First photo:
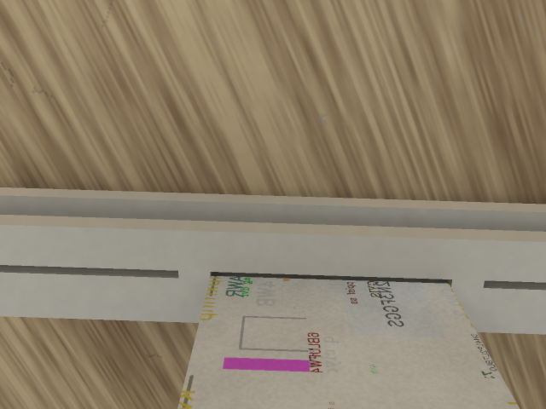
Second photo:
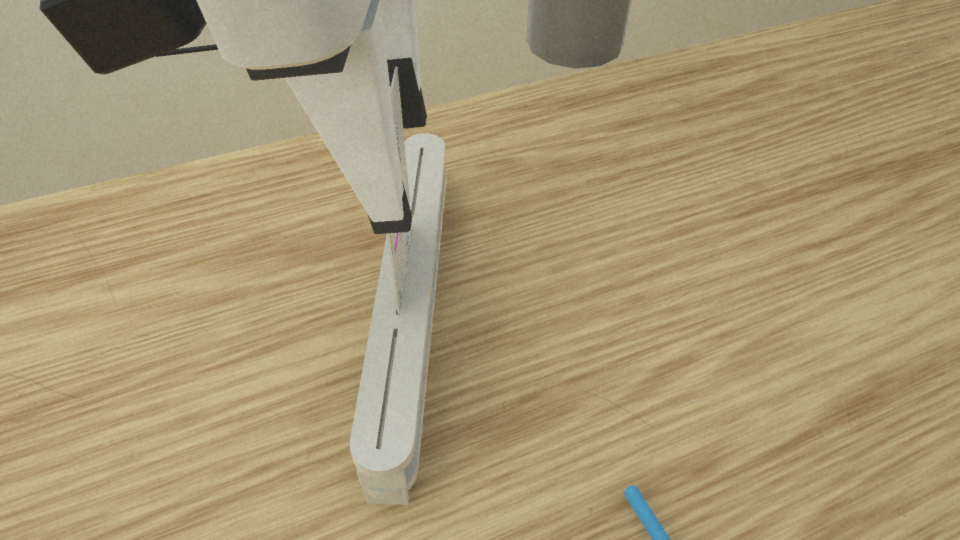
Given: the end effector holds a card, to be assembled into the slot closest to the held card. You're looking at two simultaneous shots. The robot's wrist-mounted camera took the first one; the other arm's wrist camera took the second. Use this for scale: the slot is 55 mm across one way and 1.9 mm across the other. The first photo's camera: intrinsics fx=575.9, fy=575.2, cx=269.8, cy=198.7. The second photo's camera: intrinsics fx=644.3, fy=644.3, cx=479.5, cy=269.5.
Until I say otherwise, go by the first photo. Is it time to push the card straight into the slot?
Yes. It's lined up and straight, so push it straight in.
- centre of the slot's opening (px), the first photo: [330, 279]
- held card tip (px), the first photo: [329, 281]
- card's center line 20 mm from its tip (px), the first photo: [337, 329]
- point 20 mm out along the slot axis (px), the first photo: [338, 327]
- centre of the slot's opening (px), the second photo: [404, 267]
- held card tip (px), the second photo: [405, 267]
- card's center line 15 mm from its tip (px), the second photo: [402, 244]
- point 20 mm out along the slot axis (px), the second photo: [401, 236]
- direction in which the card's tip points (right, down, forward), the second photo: [-0.01, 0.67, 0.74]
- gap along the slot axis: 0.2 mm
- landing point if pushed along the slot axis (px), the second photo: [405, 267]
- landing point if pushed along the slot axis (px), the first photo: [329, 280]
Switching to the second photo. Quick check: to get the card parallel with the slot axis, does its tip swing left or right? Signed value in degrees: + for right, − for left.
0
